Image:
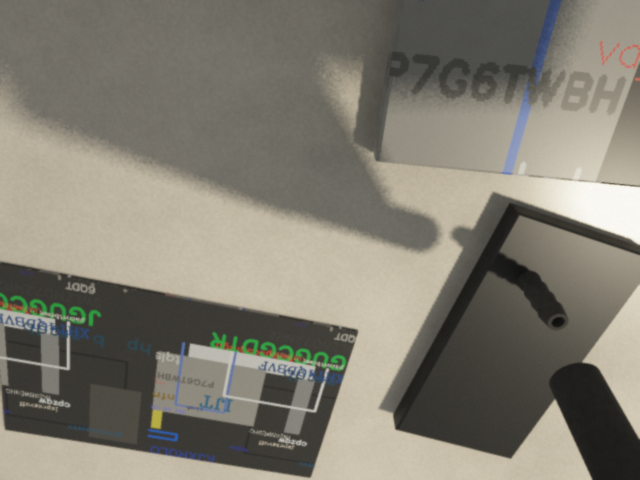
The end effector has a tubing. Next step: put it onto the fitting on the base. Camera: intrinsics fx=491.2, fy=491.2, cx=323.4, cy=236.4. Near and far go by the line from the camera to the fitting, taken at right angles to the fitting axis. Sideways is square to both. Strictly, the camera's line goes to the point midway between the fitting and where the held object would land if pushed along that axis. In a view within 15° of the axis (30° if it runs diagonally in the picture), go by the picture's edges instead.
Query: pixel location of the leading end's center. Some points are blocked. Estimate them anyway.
[573, 377]
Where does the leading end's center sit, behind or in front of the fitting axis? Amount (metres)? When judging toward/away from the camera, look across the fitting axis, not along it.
0.003 m behind
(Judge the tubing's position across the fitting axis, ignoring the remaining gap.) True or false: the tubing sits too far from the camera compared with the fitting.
True
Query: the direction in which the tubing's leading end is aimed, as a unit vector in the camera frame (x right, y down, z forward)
[-0.01, -0.59, 0.81]
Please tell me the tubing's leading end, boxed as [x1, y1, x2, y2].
[548, 361, 599, 393]
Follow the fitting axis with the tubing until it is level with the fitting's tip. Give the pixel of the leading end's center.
[549, 339]
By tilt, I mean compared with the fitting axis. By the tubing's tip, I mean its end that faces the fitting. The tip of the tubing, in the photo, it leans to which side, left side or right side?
right
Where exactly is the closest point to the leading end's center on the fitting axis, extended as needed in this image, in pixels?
[584, 359]
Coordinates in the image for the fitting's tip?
[558, 322]
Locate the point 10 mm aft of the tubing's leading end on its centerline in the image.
[600, 429]
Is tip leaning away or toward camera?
toward
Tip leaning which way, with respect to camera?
Toward the camera.
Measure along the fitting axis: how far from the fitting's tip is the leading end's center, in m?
0.011 m
